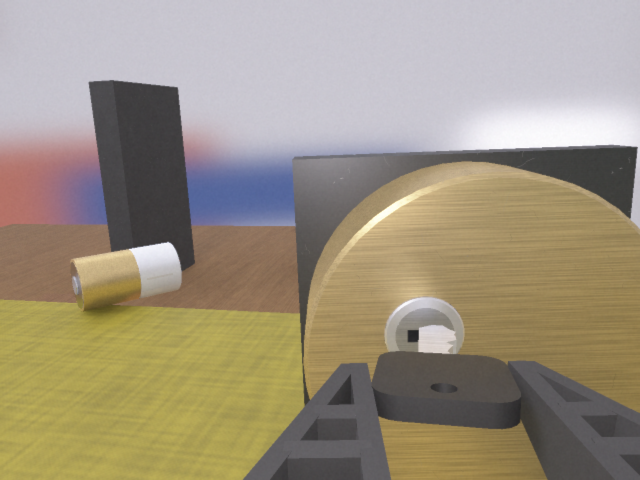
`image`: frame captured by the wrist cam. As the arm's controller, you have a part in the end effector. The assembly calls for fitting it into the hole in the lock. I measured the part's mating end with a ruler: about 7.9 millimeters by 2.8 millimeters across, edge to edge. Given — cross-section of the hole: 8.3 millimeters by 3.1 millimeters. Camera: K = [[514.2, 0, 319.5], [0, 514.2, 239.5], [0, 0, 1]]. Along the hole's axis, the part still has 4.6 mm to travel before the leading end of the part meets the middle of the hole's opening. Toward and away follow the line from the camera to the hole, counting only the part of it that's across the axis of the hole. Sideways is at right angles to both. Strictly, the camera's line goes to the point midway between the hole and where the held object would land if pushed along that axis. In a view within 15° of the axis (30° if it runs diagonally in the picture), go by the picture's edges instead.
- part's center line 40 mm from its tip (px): [443, 400]
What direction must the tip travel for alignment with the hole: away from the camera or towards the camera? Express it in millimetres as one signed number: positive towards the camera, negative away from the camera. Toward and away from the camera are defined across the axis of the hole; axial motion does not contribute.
-2.0
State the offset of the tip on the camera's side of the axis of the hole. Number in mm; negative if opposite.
2.0
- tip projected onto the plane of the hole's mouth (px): [432, 323]
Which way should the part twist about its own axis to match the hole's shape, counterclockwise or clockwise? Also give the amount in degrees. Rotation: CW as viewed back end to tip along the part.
counterclockwise, 1.1°
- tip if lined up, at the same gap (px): [428, 344]
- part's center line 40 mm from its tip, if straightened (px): [493, 438]
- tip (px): [437, 331]
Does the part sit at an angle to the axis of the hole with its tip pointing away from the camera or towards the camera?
away
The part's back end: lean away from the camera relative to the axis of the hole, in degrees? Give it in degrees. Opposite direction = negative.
-12.2
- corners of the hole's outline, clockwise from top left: [407, 330], [442, 328], [442, 341], [407, 342]
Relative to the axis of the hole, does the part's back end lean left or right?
left
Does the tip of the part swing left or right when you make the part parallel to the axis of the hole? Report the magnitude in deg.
left, 5.9°
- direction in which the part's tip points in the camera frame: [0.20, -0.08, 0.98]
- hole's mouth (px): [424, 335]
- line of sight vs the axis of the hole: 25.9°
